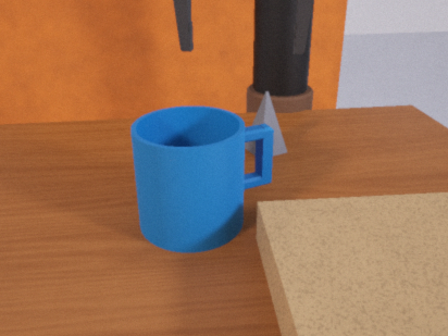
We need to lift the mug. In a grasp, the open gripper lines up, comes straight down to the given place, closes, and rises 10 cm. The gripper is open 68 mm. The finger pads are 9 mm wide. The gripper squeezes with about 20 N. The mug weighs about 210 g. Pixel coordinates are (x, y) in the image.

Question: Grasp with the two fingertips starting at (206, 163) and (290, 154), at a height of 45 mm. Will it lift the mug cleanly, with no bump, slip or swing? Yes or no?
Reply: Yes
